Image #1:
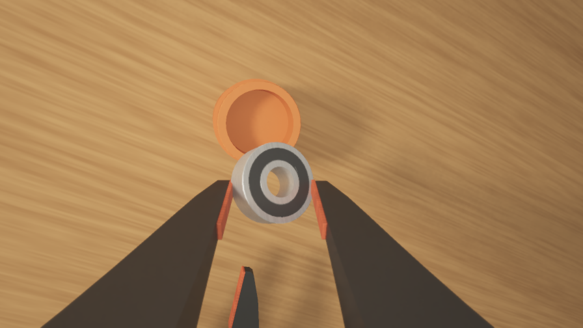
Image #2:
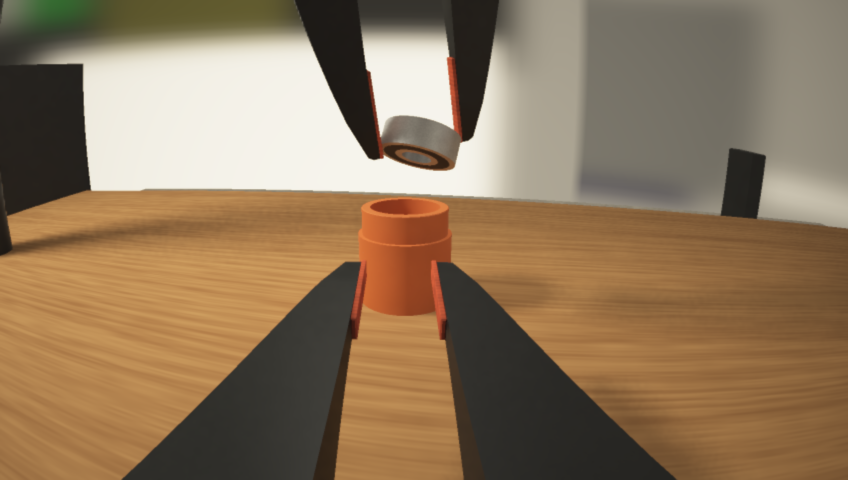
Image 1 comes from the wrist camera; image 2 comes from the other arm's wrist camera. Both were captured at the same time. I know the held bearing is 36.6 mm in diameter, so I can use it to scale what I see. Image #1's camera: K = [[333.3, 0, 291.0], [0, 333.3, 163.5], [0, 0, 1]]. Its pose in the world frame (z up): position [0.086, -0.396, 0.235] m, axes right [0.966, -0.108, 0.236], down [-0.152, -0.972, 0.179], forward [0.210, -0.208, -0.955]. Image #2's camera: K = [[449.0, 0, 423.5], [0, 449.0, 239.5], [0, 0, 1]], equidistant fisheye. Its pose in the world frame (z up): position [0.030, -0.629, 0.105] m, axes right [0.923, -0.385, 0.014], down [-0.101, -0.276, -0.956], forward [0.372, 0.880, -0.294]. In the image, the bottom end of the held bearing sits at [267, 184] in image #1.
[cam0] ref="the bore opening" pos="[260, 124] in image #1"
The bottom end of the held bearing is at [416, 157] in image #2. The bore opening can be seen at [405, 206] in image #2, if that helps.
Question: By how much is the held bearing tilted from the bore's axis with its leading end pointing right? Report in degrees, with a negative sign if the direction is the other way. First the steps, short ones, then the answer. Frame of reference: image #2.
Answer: Leading end at [416, 157]
10 mm back along its center line: [421, 137]
If it were straight, that would be at [416, 136]
The difference has a component of 5.0 px right
At about 2.17 px/mm, that's 5.0 / 2.17 = 2.3 mm
Its back end leans asin(2.3 / 10) = 13° that way, so its leading end points left
Answer: -13
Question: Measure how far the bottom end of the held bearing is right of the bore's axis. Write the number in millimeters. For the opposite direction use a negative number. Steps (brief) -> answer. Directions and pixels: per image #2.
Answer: Leading end at [416, 157], bore at [405, 206]
Gap along the axis ≈ 29.1 mm
Pushed straight in, it lands at [415, 218]
Its miss has a component of 10.6 px right
Scale that way ≈ 1.99 px/mm
Offset = 10.6 / 1.99 = 5.3 mm
Answer: 5.3
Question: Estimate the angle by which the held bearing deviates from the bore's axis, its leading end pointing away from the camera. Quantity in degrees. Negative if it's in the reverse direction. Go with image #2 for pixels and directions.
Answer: -23
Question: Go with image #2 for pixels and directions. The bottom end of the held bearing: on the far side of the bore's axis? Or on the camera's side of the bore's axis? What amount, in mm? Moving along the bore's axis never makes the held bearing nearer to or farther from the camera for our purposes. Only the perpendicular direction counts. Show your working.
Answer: Leading end at [416, 157], bore at [405, 206]
Gap along the axis ≈ 29.1 mm
Pushed straight in, it lands at [415, 218]
Its miss has a component of 12.4 px towards the camera
Scale that way ≈ 0.47 px/mm
Offset = 12.4 / 0.47 = 26.4 mm
Answer: 26.4 mm to the camera's side
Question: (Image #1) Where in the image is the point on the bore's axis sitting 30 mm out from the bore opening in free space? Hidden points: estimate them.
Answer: [270, 128]
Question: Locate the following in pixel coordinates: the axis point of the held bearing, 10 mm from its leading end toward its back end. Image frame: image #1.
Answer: [277, 182]
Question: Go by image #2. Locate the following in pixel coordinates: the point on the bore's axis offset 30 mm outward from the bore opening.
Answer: [405, 149]
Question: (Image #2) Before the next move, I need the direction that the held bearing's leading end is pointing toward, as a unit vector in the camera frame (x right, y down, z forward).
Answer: [-0.23, 0.97, -0.10]
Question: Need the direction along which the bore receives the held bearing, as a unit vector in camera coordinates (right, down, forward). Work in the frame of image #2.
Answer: [-0.01, 0.96, 0.29]
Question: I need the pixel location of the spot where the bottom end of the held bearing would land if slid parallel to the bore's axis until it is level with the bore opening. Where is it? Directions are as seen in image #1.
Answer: [258, 172]
